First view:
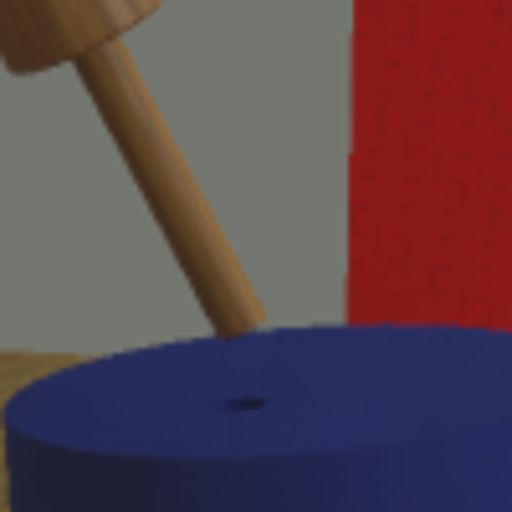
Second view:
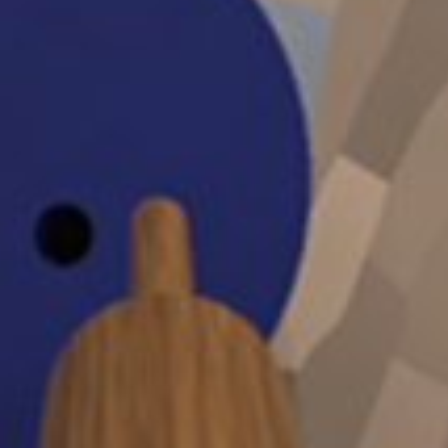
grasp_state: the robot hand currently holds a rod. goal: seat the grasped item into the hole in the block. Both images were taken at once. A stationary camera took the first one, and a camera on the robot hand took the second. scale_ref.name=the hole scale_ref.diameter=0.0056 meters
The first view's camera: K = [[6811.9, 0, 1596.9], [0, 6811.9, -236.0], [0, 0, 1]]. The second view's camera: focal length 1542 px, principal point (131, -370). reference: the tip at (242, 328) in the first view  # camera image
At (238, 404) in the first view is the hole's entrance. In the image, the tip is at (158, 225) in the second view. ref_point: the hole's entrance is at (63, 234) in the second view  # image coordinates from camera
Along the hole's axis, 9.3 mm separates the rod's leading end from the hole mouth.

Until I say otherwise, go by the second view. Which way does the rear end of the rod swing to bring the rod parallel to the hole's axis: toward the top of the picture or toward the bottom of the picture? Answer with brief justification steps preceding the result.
Tip at (158, 225)
30 mm back along its center line: (166, 398)
If it were straight, that would be at (161, 208)
The difference has a component of 190.1 px toward the bottom of the picture
At about 16.1 px/mm, that's 190.1 / 16.1 = 11.8 mm
Its rear end leans asin(11.8 / 30) = 23° that way, so its tip points toward the top of the picture
Answer: Up
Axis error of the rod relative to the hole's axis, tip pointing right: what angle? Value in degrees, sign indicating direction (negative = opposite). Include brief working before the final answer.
Tip at (158, 225)
30 mm back along its center line: (166, 398)
If it were straight, that would be at (161, 208)
The difference has a component of 3.8 px right
At about 14.76 px/mm, that's 3.8 / 14.76 = 0.3 mm
Its rear end leans asin(0.3 / 30) = 1° that way, so its tip points left
Answer: -1
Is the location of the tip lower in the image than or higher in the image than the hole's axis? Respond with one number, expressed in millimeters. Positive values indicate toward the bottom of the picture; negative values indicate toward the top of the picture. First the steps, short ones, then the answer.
Tip at (158, 225), hole at (63, 234)
Gap along the axis ≈ 9.3 mm
Pushed straight in, it lands at (157, 229)
Its miss has a component of 4.7 px toward the top of the picture
Scale that way ≈ 11.67 px/mm
Offset = 4.7 / 11.67 = 0.4 mm
Answer: -0.4
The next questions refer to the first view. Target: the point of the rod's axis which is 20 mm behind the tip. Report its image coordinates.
(146, 145)
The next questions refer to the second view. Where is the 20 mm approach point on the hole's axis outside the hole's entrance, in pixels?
(51, 226)
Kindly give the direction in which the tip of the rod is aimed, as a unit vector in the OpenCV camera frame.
[0.00, 0.00, 1.00]
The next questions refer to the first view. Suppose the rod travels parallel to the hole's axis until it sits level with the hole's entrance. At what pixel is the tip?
(248, 424)
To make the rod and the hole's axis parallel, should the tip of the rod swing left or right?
Left
